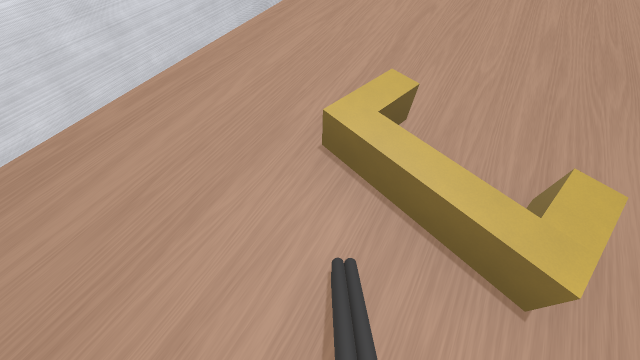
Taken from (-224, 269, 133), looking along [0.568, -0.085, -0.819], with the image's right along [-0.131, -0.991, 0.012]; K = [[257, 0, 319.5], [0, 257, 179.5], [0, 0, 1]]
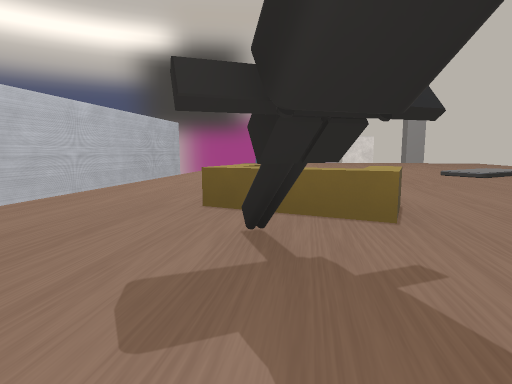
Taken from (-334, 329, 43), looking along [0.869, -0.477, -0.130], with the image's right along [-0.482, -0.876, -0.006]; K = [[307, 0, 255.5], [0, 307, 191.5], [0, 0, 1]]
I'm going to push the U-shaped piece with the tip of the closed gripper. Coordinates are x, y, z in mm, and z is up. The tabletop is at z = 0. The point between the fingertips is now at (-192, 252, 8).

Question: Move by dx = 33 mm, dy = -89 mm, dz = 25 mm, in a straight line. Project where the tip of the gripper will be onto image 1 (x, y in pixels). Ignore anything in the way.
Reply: (512, 167)

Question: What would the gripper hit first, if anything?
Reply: The U-shaped piece

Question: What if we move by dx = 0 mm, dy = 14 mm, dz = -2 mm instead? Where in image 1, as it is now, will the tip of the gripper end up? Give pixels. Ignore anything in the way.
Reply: (313, 277)

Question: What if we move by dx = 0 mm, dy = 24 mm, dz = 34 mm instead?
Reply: (285, 253)

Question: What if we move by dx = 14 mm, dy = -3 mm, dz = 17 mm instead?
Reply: (347, 229)

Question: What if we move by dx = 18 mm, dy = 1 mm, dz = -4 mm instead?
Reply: (334, 239)

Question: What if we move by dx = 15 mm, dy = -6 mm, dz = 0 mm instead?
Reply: (350, 240)
